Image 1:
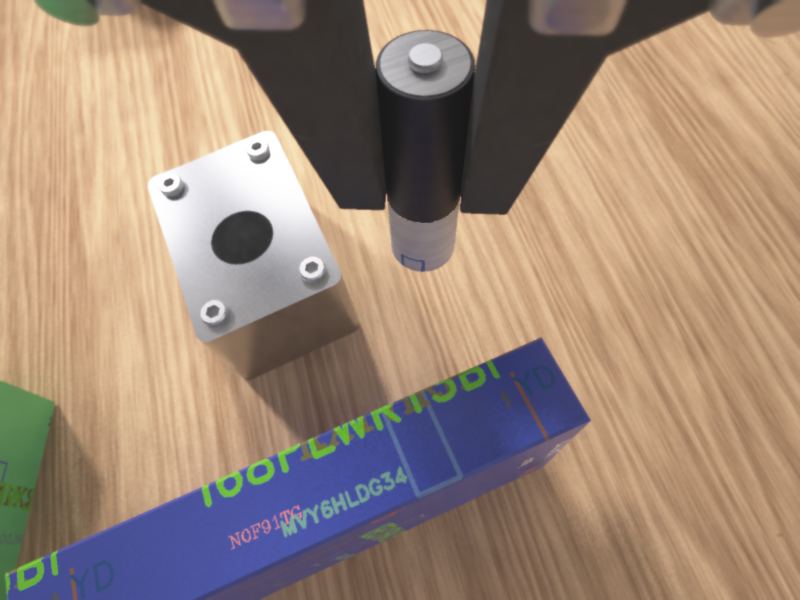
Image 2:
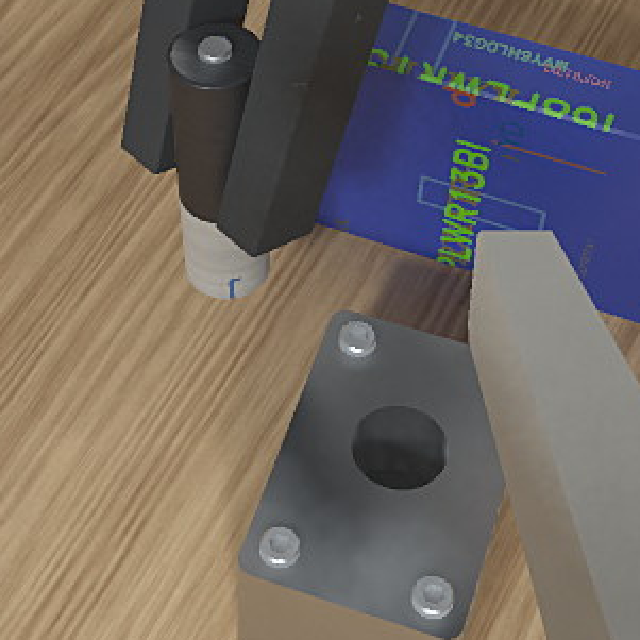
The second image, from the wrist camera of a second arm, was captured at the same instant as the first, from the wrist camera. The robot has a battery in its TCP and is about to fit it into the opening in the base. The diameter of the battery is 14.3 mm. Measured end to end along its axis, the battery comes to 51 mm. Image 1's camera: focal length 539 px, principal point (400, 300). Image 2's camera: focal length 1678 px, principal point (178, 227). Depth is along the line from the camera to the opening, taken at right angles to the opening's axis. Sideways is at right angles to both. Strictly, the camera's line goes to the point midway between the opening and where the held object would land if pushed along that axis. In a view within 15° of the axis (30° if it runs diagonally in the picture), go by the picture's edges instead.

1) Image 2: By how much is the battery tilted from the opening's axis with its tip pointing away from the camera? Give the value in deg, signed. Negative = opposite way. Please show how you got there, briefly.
If it were straight, the battery would be seen about 36° from end-on
It's seen about 39° from end-on
Its back end leans 39 - 36 = 3° away from the camera, so its tip points towards the camera
So: -3
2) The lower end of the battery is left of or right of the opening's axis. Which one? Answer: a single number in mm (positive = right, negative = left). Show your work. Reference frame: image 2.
Tip at (227, 266), opening at (399, 447)
Gap along the axis ≈ 1.4 mm
Pushed straight in, it lands at (227, 271)
Its miss has a component of 183.7 px left
Scale that way ≈ 6.15 px/mm
Offset = 183.7 / 6.15 = 29.9 mm
So: -29.9
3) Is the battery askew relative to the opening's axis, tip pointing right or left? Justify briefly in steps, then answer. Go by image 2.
Tip at (227, 266)
50 mm back along its center line: (215, 53)
If it were straight, that would be at (227, 62)
The difference has a component of 13.7 px left
At about 6.84 px/mm, that's 13.7 / 6.84 = 2.0 mm
Its back end leans asin(2.0 / 50) = 2° that way, so its tip points right
So: right
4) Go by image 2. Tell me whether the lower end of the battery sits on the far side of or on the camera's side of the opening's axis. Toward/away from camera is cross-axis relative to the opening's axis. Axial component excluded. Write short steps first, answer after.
Image 2: tip at (227, 266), opening at (399, 447)
Image 1: tip at (422, 244), opening at (242, 236)
Let g be the gap along the axis, d the offset away from image 2's camera, and s the offset to the right in image 2
s ≈ -29.9 mm
In image 2 it looks 24.9 mm out along the axis: 0.51 g + 0.85 d + 0.09 s = 24.9
In image 1 it looks -21.6 mm out along the axis: 0.62 g - 0.78 d - 0.07 s = -21.6
Solving: g = 1.5 mm, d = 31.6 mm
So: far side
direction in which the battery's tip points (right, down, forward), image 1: [0.03, 0.43, 0.90]
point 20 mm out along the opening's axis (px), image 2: (410, 378)
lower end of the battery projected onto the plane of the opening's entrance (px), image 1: (423, 248)
